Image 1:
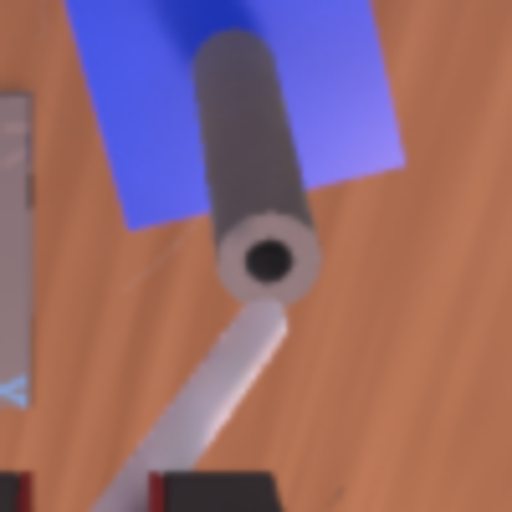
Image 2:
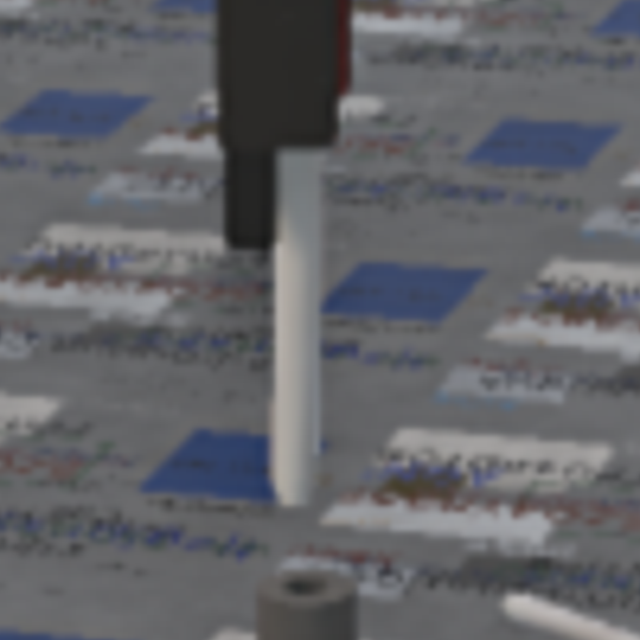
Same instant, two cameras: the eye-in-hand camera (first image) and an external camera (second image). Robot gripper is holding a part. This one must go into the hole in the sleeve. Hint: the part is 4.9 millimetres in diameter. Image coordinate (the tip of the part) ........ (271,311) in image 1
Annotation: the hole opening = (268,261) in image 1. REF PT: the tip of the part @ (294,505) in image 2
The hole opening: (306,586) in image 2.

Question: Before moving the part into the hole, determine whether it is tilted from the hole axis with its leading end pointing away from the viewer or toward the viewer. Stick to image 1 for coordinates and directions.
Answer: away

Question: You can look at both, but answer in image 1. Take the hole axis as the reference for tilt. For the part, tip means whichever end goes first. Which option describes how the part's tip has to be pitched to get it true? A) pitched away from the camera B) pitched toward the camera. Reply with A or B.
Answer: B

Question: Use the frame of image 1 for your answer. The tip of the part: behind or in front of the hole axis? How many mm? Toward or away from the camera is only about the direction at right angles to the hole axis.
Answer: behind, 1.2 mm

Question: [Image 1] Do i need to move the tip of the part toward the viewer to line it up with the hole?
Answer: yes

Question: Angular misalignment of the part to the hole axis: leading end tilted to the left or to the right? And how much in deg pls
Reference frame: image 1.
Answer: right, 21°
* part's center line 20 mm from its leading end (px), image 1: (206,401)
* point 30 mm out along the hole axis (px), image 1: (294,401)
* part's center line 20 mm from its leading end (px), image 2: (298,317)
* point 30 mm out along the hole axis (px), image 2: (304,318)
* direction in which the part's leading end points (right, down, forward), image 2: [-0.02, 1.00, 0.07]
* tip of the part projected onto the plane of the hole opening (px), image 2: (295,584)
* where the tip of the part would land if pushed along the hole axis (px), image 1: (264,272)
